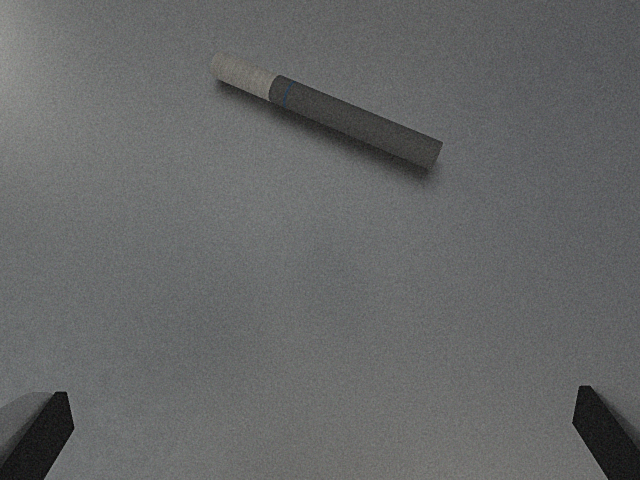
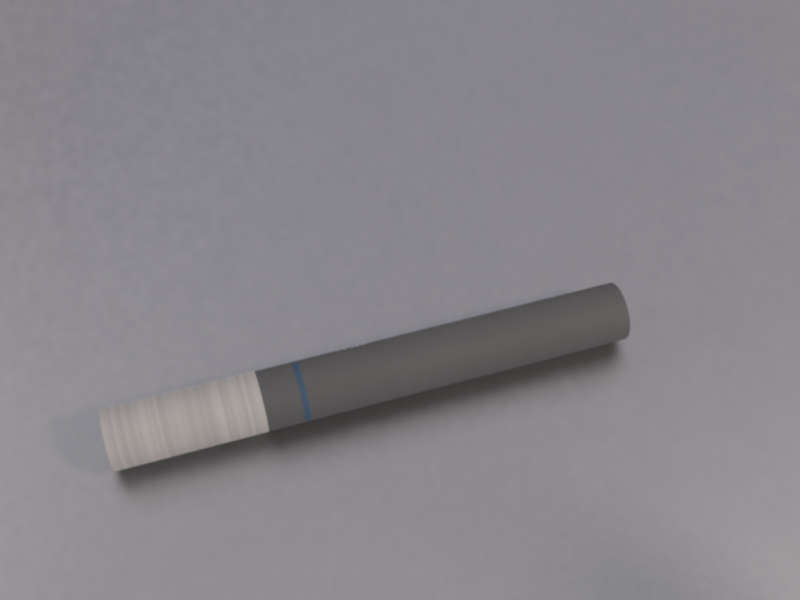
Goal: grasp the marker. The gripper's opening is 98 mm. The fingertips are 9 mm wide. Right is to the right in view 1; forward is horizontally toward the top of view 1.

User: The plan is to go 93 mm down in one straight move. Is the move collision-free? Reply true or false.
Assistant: true
